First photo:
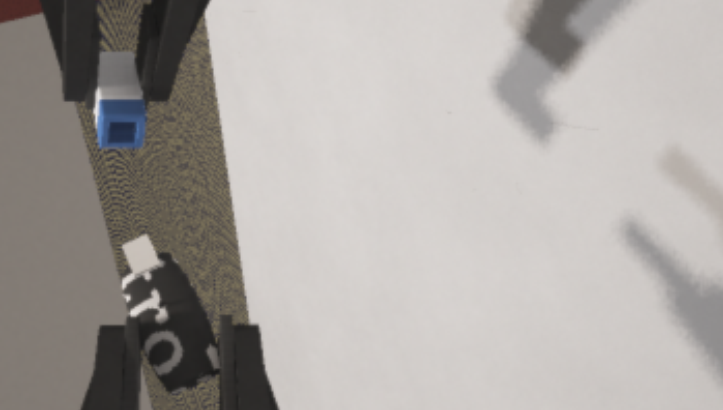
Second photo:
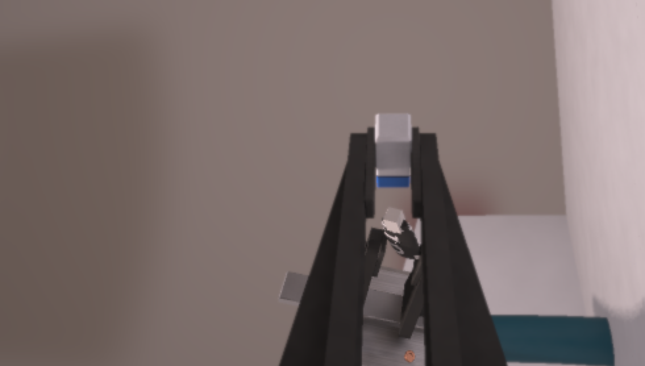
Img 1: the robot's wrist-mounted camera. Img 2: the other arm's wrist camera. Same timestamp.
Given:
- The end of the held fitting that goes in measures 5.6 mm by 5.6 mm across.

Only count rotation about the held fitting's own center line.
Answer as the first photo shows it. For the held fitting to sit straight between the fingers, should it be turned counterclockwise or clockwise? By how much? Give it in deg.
13 degrees clockwise
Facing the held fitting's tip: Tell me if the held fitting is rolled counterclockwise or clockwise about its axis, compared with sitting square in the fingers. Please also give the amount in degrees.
13 degrees clockwise
